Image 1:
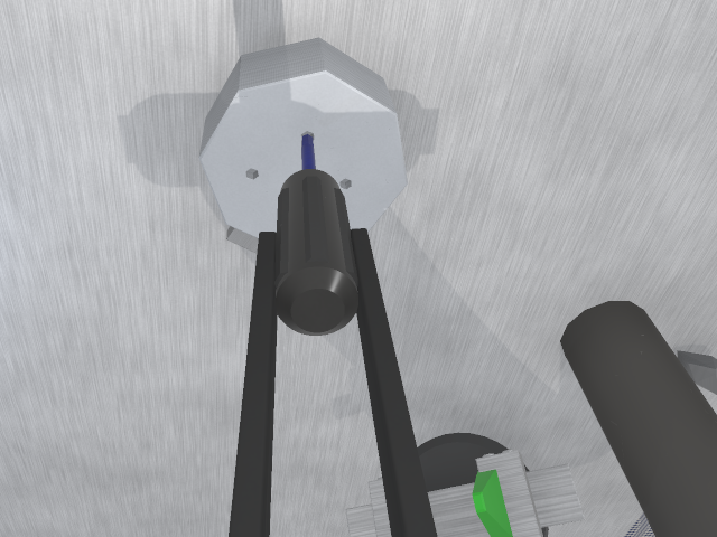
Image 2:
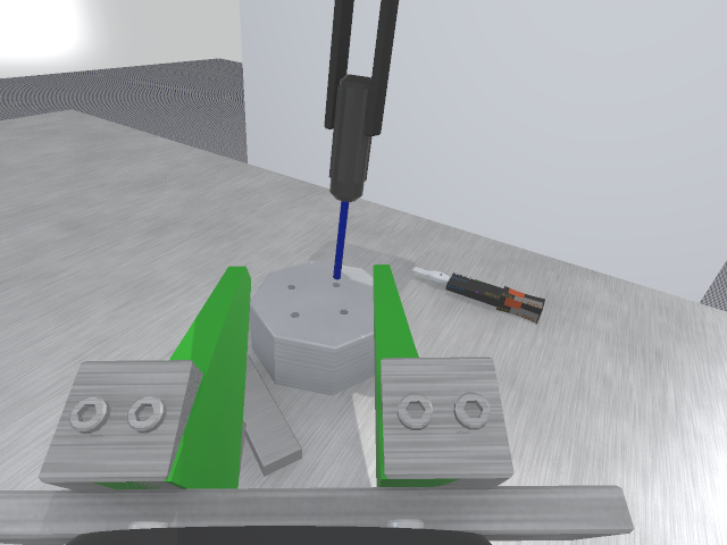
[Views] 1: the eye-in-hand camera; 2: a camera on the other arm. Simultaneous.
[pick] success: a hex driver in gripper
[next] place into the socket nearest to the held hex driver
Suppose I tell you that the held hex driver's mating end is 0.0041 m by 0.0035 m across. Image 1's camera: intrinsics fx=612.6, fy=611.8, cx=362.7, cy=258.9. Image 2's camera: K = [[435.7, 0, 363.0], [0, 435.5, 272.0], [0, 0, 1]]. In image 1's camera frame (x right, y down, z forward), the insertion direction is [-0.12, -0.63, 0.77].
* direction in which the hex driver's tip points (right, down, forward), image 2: [-0.12, 0.90, 0.41]
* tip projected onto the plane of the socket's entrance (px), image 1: (306, 134)
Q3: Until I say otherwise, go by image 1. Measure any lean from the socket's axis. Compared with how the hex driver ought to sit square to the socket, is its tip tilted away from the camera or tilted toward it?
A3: Away from the camera
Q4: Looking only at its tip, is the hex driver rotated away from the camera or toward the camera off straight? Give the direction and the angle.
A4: Away from the camera, 9°
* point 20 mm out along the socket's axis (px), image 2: (338, 252)
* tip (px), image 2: (336, 278)
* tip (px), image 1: (307, 139)
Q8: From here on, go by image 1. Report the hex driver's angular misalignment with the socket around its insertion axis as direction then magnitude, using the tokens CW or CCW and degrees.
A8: CW 14
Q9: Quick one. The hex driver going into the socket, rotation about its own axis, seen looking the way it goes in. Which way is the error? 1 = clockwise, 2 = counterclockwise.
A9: 1
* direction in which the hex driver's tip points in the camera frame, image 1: [-0.10, -0.50, 0.86]
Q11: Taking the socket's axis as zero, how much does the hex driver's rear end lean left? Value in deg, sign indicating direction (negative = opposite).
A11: 1
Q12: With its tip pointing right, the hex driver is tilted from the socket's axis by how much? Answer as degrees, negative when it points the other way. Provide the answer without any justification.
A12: 1
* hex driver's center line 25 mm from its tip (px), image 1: (308, 167)
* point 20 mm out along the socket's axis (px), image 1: (311, 167)
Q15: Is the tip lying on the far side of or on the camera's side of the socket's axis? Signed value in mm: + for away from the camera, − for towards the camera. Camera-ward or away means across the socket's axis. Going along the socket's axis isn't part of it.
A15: -1.1
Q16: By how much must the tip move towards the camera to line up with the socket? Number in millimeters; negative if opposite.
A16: -1.1
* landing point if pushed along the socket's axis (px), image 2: (336, 283)
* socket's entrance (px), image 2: (336, 284)
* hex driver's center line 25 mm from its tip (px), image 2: (341, 234)
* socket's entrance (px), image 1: (307, 137)
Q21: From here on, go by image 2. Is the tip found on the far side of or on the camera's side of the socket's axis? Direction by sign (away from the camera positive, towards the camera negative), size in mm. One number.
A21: 1.1
